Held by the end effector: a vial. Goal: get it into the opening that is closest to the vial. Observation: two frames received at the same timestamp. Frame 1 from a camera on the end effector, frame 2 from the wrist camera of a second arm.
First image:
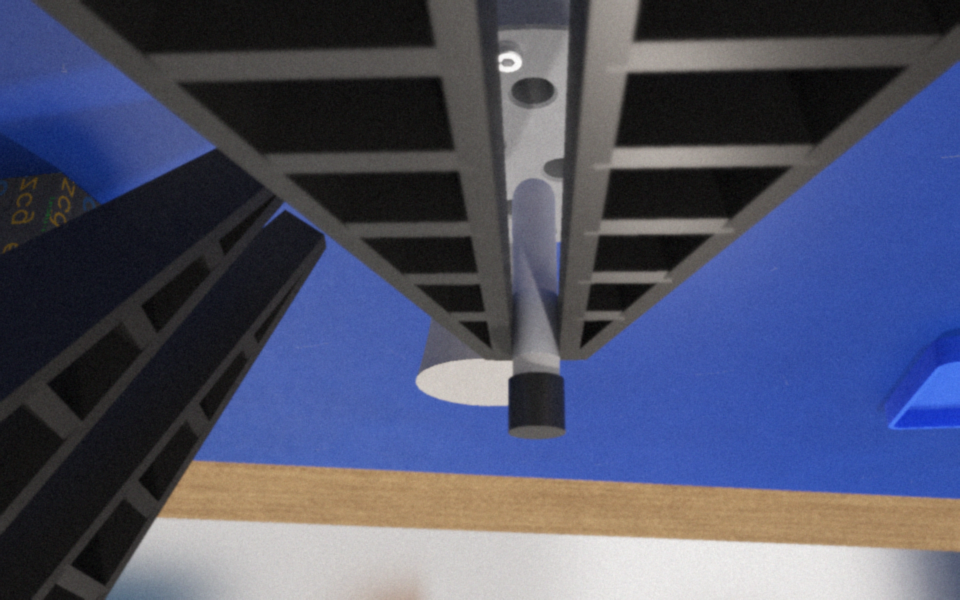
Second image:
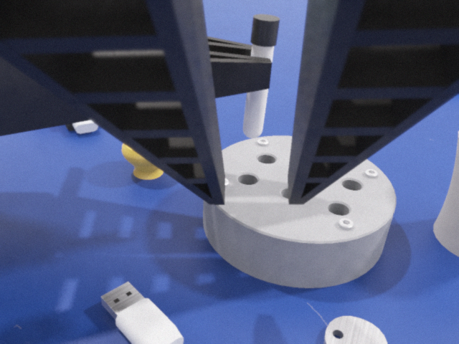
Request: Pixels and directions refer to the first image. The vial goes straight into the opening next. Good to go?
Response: Yes. It's lined up and straight, so guide it straight in.
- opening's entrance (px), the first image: [532, 93]
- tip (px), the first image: [533, 181]
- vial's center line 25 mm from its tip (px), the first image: [535, 298]
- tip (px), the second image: [251, 137]
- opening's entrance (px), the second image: [247, 178]
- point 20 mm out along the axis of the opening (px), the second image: [251, 139]
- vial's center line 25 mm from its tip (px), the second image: [258, 82]
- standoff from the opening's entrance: 21.3 mm
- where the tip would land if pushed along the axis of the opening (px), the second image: [247, 178]
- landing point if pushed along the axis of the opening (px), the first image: [532, 93]
